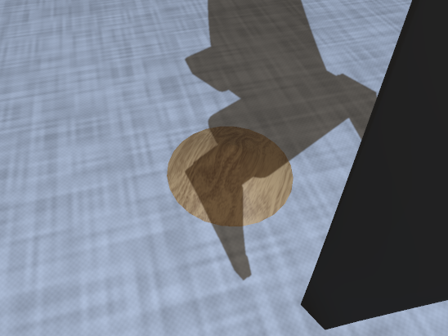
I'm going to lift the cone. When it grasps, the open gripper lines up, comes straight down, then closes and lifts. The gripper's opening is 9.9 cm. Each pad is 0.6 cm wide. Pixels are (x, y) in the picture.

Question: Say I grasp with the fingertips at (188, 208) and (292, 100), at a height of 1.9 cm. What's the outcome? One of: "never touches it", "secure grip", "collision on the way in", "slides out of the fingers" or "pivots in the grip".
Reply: slides out of the fingers
